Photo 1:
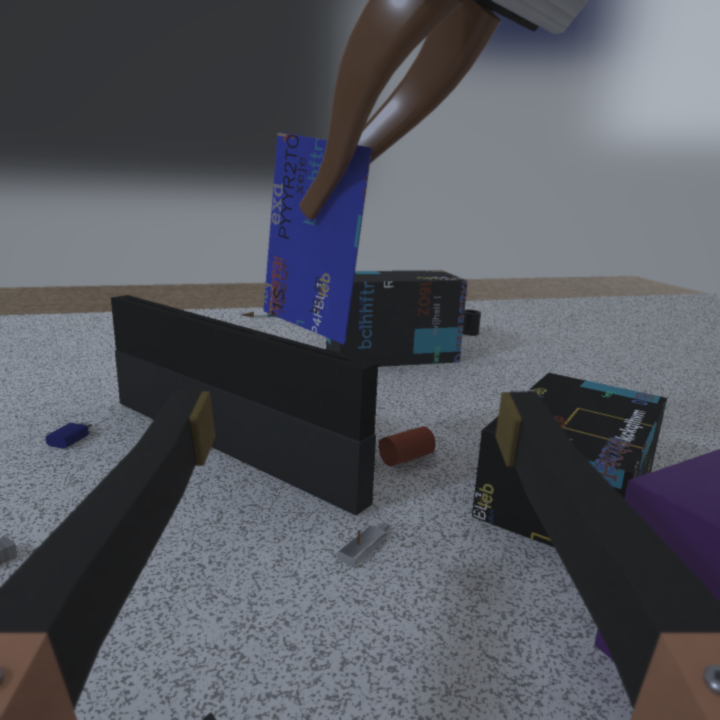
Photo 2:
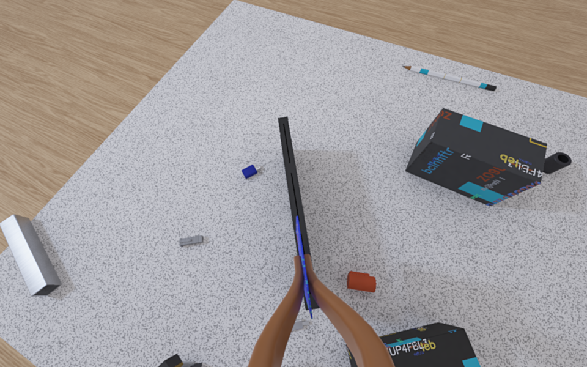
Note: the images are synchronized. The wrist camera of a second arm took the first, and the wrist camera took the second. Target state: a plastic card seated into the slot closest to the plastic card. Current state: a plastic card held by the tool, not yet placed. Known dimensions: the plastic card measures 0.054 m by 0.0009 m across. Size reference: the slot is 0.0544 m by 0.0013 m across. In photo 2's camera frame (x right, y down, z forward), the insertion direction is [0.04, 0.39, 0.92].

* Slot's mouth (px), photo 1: (307, 348)
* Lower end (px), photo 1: (302, 327)
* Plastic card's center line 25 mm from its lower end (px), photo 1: (307, 277)
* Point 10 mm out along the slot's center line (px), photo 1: (307, 329)
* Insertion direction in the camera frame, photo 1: [-0.04, 0.95, 0.31]
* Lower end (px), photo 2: (300, 262)
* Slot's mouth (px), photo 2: (305, 262)
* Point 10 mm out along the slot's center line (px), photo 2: (305, 261)
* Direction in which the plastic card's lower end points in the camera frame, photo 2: [0.01, 0.29, 0.96]
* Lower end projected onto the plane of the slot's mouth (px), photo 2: (301, 263)
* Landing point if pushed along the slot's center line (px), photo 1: (301, 350)
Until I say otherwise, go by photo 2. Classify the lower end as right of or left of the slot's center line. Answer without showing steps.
Left
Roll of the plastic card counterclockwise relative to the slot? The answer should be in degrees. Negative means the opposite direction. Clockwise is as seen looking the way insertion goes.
0
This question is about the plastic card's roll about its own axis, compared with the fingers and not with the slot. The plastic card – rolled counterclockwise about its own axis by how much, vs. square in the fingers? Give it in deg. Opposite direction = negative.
0
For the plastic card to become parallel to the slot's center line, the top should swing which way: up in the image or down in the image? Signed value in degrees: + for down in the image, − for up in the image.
-6
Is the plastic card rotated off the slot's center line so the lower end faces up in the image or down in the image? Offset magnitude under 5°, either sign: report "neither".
Up
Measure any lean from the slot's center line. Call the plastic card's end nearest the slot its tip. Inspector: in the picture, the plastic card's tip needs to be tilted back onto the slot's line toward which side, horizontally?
Right
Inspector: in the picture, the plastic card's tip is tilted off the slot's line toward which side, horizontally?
Left
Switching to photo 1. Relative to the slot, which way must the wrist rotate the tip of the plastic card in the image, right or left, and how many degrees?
Right, 5 degrees
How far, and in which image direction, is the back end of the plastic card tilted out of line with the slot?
5° to the right
